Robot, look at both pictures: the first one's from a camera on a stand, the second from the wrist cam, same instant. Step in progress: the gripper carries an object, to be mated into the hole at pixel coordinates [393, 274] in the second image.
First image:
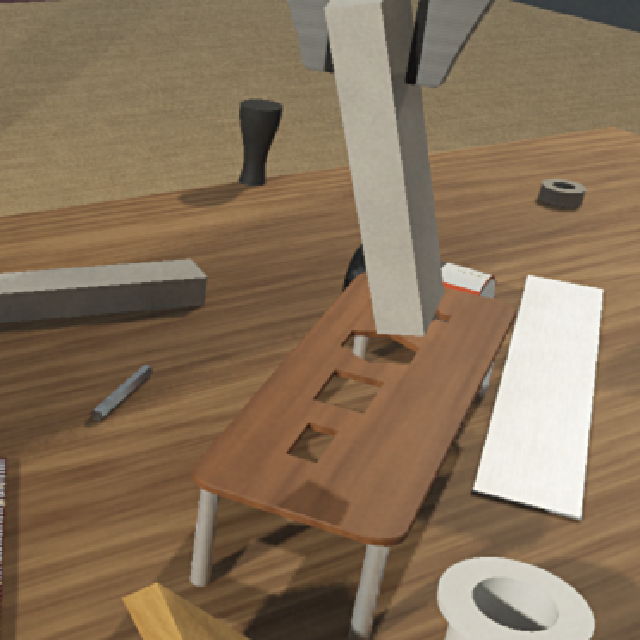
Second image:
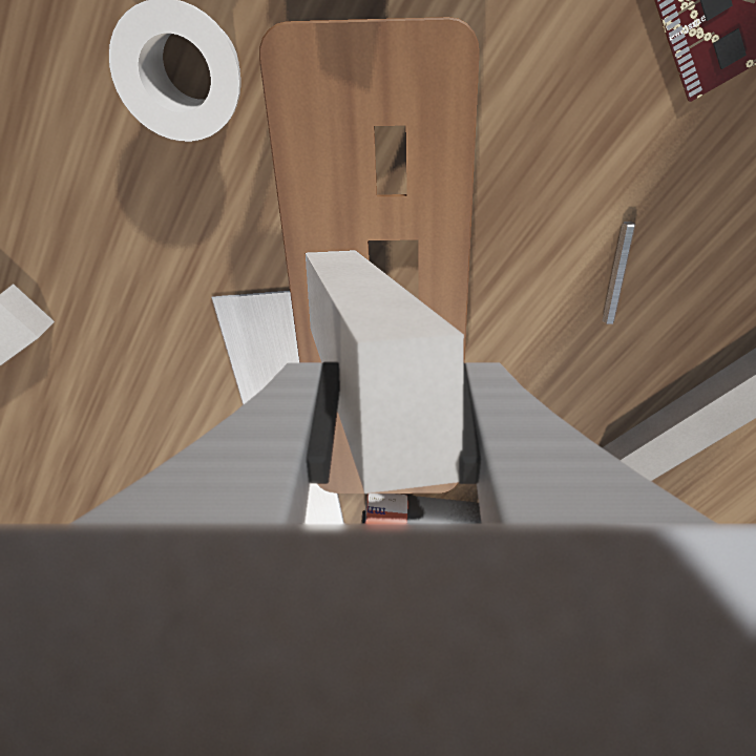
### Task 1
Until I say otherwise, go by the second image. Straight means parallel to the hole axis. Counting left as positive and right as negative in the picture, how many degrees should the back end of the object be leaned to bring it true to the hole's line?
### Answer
10°
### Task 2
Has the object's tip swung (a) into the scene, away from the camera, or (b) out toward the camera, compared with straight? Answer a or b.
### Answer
a
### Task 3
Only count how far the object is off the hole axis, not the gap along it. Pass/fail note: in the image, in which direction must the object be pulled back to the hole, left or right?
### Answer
Right
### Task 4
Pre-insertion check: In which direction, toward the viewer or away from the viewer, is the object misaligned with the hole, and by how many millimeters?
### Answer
Toward the viewer, 8.0 mm
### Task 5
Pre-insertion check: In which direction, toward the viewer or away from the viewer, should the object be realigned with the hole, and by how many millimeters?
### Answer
Away from the viewer, 8.0 mm
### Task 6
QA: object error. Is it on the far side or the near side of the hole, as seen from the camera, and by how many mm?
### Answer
Near side, 8.0 mm
